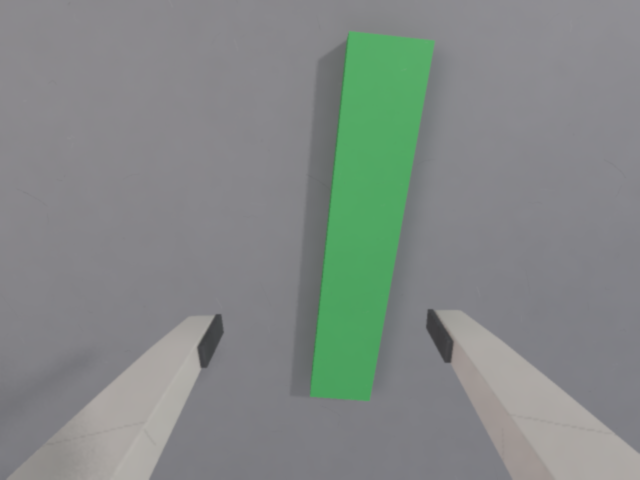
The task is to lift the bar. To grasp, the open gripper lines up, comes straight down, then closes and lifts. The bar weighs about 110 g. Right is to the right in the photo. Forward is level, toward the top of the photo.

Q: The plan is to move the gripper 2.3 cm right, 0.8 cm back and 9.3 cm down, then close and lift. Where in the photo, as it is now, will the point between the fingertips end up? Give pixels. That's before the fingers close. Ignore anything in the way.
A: (362, 243)

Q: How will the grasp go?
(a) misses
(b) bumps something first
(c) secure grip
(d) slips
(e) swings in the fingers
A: c

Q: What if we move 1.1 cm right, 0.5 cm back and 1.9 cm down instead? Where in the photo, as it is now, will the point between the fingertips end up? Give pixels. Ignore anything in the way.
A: (354, 303)

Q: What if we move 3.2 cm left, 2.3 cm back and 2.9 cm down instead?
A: (245, 328)

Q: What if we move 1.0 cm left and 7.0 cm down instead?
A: (302, 243)

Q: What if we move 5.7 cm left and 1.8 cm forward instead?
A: (124, 265)

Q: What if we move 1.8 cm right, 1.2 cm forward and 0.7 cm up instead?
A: (392, 294)

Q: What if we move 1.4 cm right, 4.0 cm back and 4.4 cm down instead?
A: (353, 342)

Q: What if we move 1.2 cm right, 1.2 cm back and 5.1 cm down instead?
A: (349, 280)
